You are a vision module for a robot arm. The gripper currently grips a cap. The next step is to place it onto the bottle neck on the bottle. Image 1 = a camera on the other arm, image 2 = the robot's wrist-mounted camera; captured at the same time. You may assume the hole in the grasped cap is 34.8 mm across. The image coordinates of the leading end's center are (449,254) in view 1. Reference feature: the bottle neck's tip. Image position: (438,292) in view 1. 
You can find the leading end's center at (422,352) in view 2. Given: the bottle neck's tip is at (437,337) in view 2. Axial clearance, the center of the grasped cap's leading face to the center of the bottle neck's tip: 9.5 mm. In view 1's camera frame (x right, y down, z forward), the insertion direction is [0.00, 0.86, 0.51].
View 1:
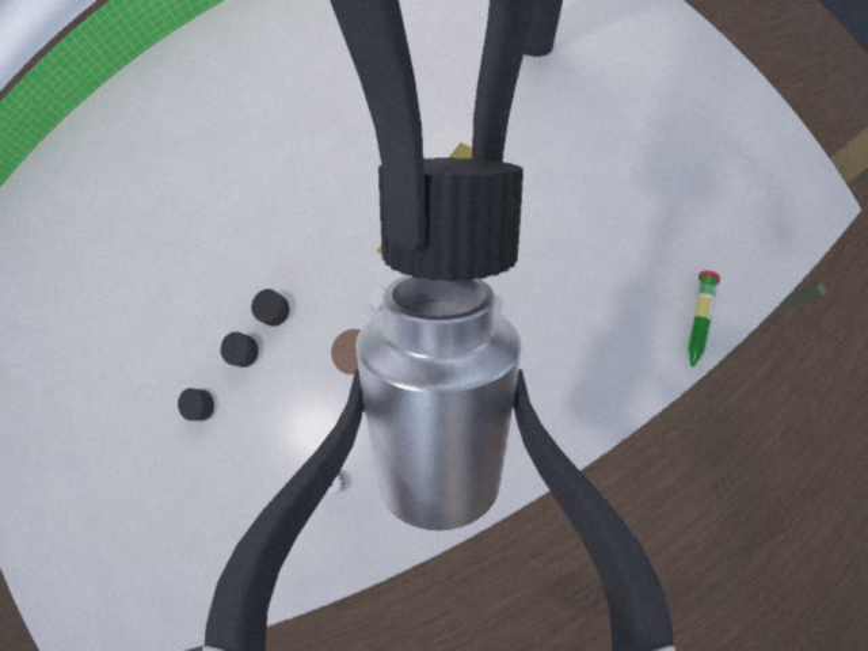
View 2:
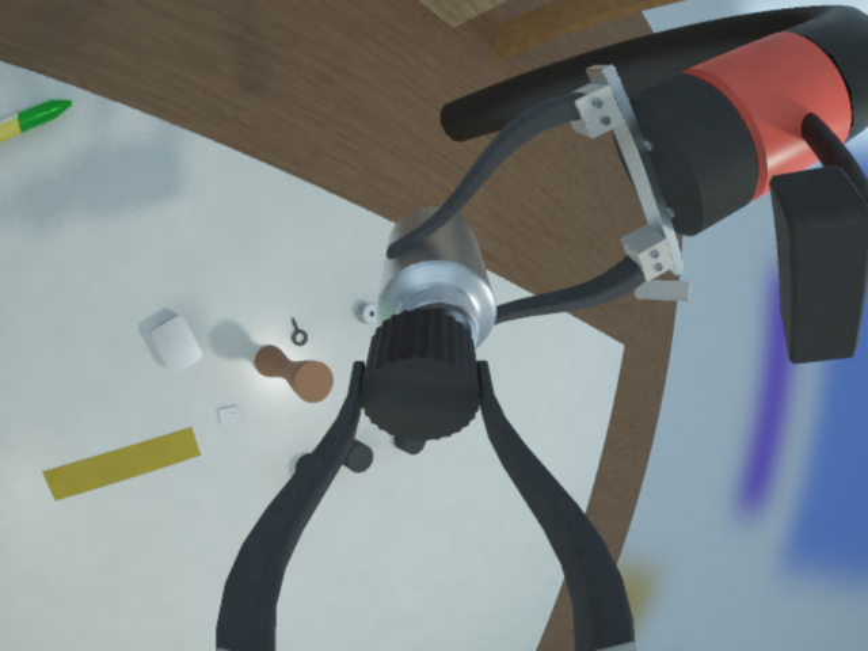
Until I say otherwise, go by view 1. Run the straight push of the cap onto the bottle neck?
Not yet. Swing the cap's back end 2° towards the camera, pivoting on its leading end. Move the cap 3 mm left and 5 mm towards the camera. Then guide it straight on.
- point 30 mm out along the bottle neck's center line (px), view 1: (438,190)
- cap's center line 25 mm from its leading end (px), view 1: (450,169)
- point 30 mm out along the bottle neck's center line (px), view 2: (441,389)
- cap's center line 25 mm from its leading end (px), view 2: (420,400)
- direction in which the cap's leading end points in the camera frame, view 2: [0.00, -0.57, 0.82]
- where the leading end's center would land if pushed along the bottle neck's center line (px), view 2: (422,337)
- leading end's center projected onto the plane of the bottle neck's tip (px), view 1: (449,284)
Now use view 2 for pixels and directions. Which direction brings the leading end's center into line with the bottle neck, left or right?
right
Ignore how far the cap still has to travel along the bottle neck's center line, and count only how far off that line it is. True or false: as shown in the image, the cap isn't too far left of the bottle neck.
False
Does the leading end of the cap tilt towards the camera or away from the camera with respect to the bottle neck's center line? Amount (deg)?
towards, 1°
